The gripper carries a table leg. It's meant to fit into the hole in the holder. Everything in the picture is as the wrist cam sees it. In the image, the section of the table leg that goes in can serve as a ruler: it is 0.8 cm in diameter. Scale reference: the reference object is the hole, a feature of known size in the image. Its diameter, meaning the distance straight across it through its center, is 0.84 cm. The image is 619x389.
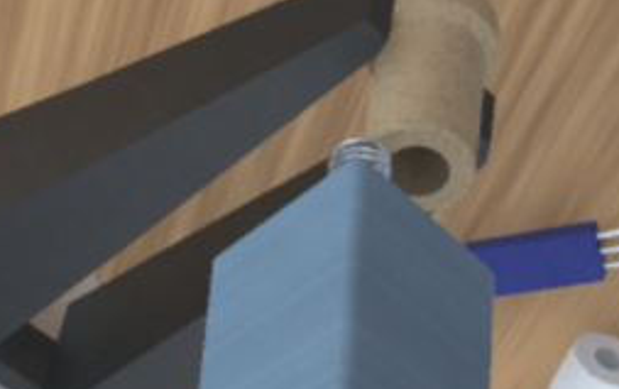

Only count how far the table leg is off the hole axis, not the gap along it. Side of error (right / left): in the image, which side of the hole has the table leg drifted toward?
Left
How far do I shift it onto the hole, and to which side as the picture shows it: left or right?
7.2 mm to the right
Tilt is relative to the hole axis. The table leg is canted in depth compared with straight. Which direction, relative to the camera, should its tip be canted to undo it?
Toward the camera
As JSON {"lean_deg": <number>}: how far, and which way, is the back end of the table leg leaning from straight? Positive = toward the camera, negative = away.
{"lean_deg": 2.1}
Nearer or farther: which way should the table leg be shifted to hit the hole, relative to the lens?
Farther
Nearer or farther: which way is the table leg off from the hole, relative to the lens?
Nearer
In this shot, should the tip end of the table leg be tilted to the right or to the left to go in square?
It should be tilted to the right.
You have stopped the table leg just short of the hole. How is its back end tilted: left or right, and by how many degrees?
Right, 3.2°
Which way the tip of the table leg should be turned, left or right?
It should be turned to the right.
